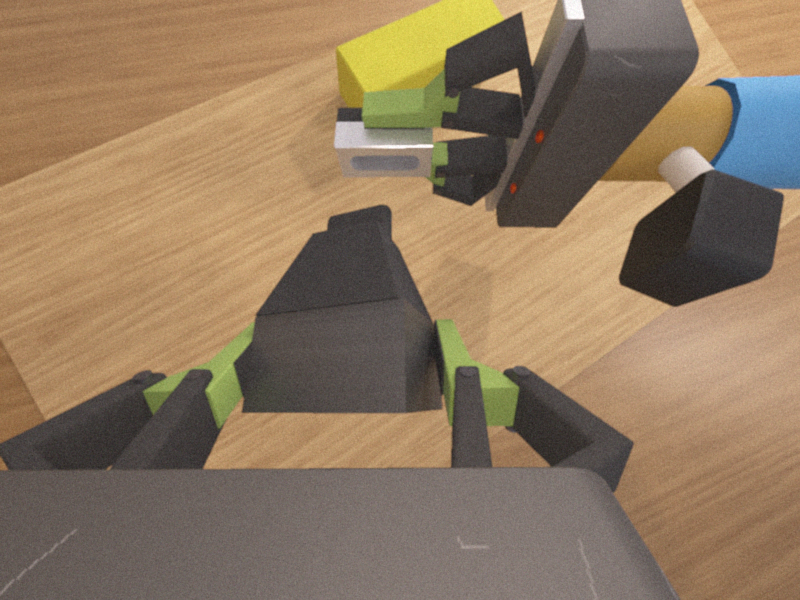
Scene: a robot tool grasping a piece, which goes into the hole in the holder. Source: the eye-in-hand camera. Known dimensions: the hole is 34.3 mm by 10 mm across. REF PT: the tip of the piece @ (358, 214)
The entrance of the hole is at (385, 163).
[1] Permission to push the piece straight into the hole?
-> No. Twist the piece 19° clockwise, as seen from its back end. Move the piece 11.2 mm right. Then push it straight in.

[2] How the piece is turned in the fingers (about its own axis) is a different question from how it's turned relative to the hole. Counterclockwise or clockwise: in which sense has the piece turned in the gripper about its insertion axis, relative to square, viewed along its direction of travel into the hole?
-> Counterclockwise

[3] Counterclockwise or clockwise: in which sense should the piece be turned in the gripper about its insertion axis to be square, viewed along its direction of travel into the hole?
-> Clockwise
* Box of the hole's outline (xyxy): [349, 155, 419, 170]
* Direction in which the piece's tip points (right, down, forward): [-0.01, -0.95, 0.31]
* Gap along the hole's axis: 29.5 mm
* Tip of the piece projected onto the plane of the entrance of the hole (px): (361, 161)
